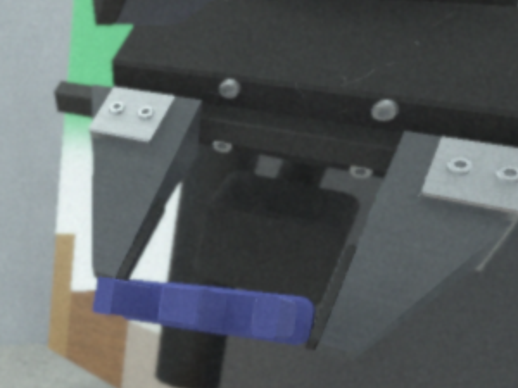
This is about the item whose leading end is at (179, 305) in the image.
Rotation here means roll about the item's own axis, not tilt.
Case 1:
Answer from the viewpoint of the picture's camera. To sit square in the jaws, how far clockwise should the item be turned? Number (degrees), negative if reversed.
12
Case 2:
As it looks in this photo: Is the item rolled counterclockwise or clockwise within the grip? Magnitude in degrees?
Counterclockwise, 12 degrees
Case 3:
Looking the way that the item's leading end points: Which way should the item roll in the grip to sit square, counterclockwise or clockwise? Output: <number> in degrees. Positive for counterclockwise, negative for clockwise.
12
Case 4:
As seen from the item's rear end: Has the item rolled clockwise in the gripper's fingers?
Yes
